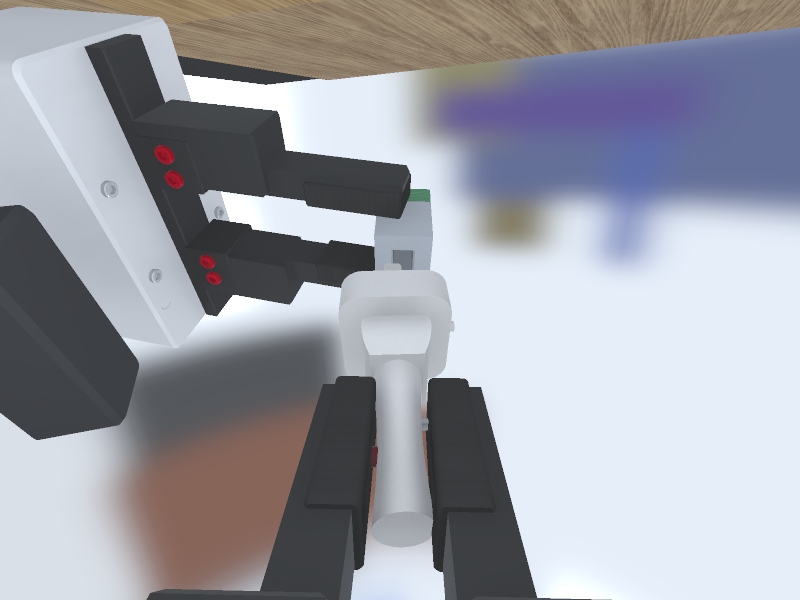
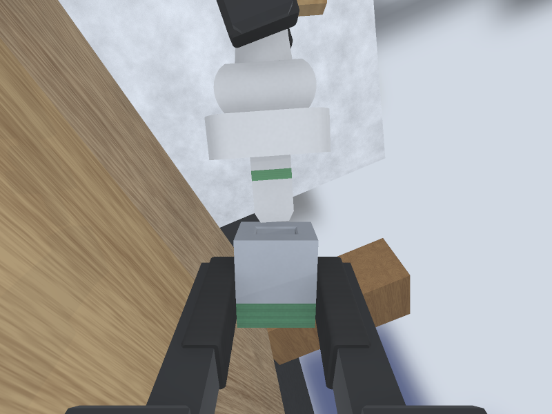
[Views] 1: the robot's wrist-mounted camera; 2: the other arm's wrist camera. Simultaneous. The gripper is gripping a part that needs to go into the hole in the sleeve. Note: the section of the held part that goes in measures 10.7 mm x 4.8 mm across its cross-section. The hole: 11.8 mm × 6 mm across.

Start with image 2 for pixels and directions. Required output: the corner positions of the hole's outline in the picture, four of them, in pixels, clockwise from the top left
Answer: [256, 227], [295, 227], [296, 233], [255, 233]
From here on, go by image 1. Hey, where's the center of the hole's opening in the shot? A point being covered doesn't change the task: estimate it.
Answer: [402, 266]
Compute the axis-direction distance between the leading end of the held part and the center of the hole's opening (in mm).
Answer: 4.0
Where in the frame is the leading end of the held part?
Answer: [392, 274]
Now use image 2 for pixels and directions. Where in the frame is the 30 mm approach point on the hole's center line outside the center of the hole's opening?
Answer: [275, 125]
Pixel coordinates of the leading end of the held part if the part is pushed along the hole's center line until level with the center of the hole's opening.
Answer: [274, 233]
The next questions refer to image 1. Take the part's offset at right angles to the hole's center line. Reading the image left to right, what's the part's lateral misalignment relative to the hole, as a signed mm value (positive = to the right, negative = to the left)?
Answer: -3.0 mm
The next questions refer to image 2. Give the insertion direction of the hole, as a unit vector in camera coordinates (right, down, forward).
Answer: [0.00, 0.97, 0.25]
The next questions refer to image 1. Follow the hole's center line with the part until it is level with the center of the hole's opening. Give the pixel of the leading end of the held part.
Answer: [392, 265]
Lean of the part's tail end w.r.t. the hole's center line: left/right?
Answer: Right
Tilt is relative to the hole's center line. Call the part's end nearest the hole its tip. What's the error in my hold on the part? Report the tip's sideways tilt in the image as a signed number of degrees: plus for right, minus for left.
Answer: -3°
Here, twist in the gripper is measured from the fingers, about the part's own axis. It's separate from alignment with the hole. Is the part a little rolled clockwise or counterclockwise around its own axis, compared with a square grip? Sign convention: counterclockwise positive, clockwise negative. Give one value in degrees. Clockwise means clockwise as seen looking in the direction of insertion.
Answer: 0
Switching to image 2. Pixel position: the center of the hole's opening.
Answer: [275, 230]
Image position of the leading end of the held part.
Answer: [274, 220]
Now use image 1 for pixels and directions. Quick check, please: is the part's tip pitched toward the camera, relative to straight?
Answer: No
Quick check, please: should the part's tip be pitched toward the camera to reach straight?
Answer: Yes
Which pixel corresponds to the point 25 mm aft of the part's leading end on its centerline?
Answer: [395, 334]
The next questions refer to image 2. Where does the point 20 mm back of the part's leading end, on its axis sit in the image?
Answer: [269, 148]
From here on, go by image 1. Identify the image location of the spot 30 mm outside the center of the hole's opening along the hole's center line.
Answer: [400, 342]
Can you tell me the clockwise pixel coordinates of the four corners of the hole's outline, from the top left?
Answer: [393, 251], [413, 251], [411, 281], [392, 280]
